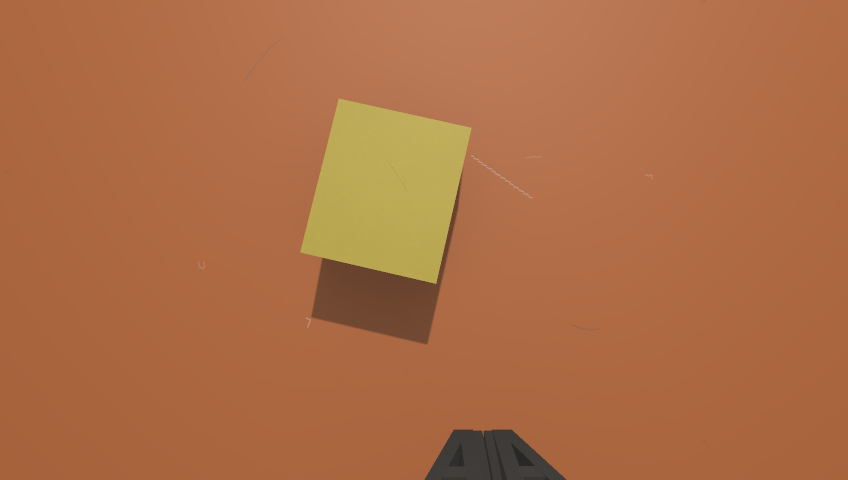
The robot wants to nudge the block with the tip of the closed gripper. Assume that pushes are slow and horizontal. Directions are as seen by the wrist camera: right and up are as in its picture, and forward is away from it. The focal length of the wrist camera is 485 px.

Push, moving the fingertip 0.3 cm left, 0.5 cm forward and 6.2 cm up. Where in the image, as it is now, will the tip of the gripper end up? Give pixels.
(464, 135)

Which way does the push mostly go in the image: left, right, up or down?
up

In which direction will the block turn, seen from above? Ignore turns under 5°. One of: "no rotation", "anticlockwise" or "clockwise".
anticlockwise
